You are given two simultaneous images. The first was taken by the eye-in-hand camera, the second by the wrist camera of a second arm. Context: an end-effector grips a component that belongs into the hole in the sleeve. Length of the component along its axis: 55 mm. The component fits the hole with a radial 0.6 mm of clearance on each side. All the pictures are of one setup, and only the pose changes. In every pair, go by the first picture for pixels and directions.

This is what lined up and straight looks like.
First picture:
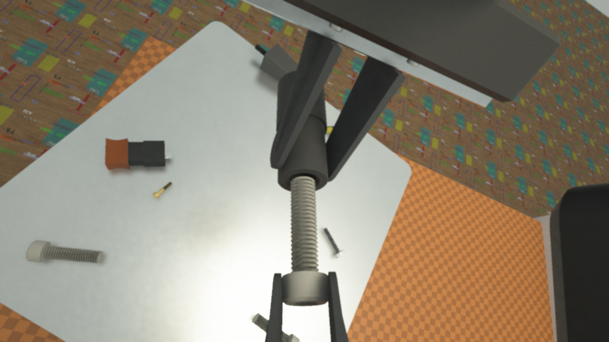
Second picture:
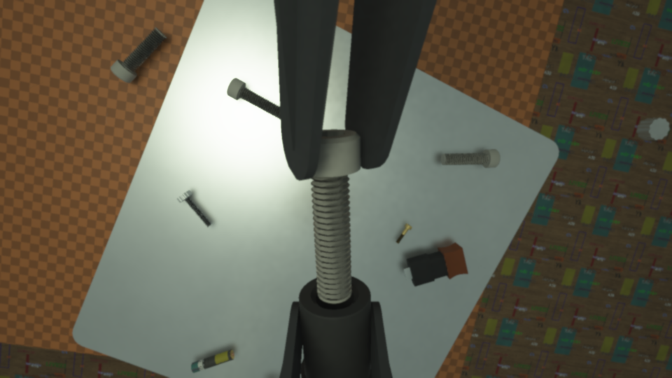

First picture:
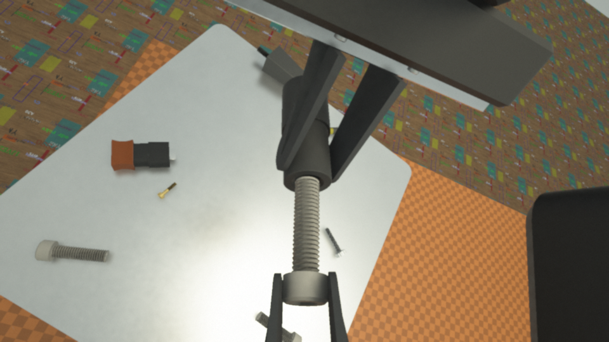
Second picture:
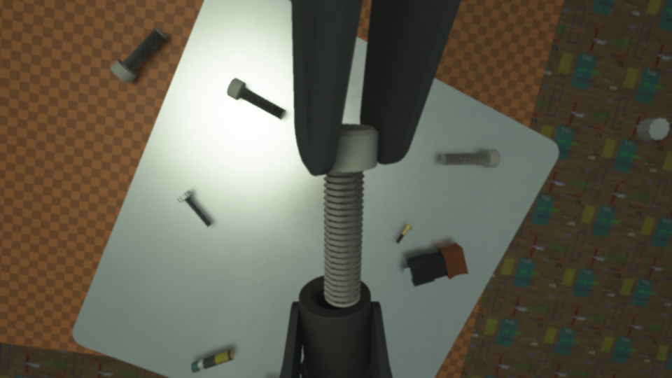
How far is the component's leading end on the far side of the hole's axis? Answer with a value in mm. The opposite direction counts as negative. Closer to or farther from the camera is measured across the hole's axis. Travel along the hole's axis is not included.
-5.6
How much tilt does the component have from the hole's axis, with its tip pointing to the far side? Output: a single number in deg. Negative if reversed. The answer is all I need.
0
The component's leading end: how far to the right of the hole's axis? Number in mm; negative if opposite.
-0.1
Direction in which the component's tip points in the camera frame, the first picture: [0.02, -0.85, 0.52]

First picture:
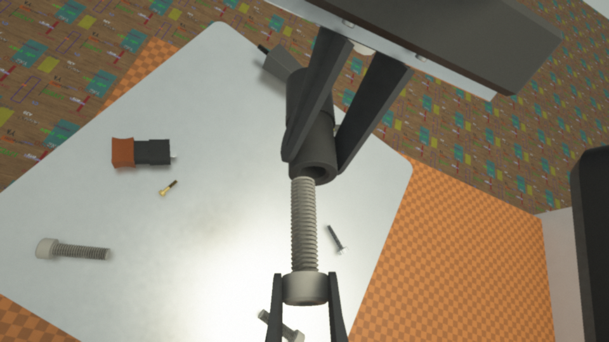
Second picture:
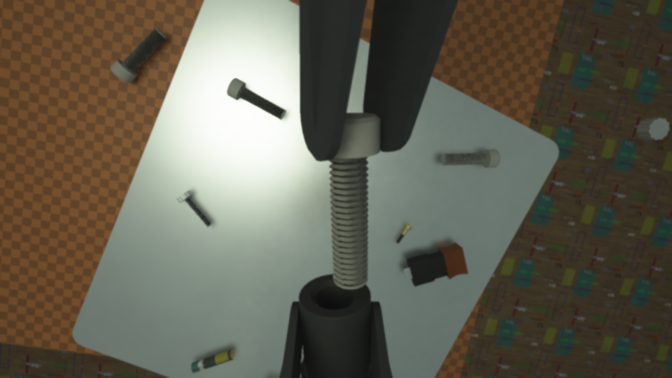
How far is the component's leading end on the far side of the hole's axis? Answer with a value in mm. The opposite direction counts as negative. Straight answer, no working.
-2.1
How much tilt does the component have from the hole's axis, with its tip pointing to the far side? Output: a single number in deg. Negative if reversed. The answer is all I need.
0
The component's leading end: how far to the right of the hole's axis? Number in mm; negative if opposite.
-5.2
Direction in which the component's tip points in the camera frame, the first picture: [-0.02, -0.85, 0.52]

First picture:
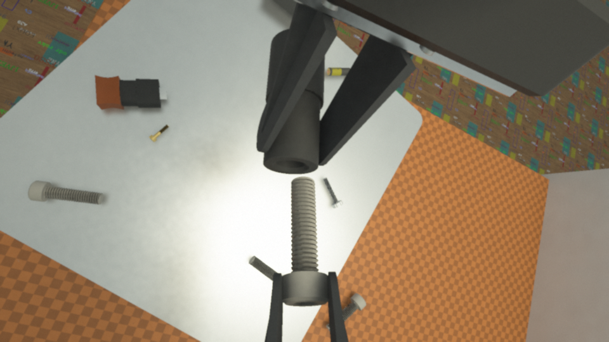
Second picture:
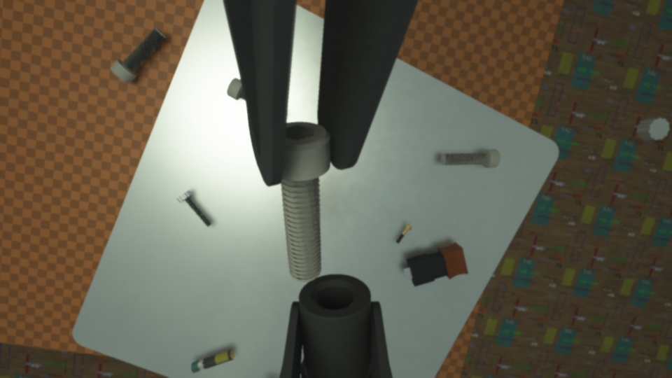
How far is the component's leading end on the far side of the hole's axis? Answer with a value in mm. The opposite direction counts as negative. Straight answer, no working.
13.4
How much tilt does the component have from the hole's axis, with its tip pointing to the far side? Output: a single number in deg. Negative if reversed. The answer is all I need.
14
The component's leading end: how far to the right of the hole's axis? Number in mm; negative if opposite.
6.0
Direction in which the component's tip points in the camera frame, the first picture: [-0.02, -0.85, 0.52]
